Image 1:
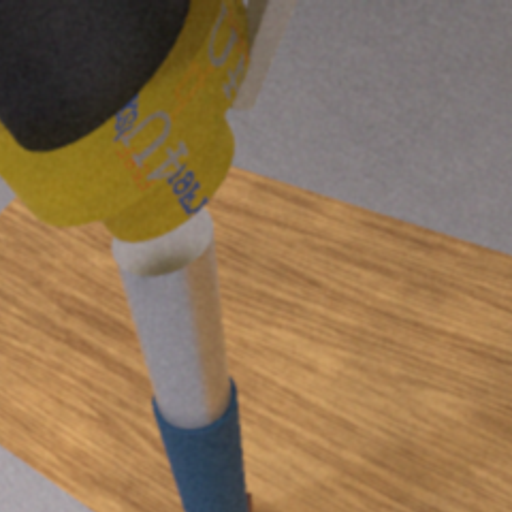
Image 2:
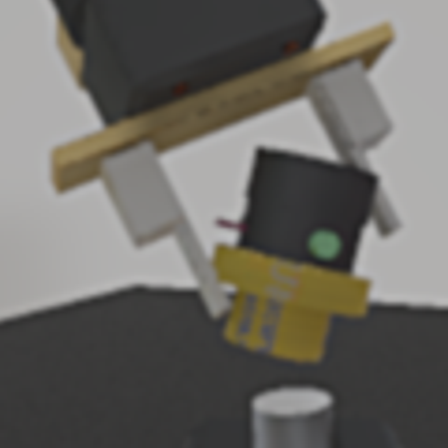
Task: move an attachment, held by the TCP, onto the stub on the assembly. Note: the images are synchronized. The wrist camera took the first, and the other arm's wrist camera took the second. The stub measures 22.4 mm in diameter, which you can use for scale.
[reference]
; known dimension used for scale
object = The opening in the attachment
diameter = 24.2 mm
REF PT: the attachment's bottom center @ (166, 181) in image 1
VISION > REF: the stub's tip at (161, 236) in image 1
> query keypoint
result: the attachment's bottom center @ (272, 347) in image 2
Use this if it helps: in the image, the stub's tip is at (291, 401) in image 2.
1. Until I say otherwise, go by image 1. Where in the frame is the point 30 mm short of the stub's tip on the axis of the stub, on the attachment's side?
(134, 101)
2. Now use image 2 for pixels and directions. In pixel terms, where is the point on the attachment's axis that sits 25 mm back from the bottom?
(293, 263)
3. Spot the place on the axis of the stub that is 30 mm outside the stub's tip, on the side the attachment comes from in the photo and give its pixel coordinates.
(285, 299)
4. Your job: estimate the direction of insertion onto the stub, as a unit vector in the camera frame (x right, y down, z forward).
[0.07, 0.98, 0.19]
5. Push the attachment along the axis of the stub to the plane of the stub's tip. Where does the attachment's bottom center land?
(276, 400)
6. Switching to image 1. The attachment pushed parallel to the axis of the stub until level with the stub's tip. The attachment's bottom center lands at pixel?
(177, 244)
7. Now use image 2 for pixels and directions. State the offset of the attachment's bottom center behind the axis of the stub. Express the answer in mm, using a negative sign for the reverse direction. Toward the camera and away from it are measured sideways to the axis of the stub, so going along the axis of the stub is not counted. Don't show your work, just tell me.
+2.0
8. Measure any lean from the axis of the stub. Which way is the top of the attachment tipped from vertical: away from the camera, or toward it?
away
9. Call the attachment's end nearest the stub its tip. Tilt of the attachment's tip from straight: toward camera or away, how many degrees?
Toward, 7°
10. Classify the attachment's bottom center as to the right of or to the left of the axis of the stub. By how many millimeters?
4.4 mm left
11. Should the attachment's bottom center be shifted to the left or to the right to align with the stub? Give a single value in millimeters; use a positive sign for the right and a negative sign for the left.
+4.4
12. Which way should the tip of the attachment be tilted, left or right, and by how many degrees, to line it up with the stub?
Right, 17 degrees
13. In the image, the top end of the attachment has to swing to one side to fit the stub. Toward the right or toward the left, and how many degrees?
Toward the left, 17°
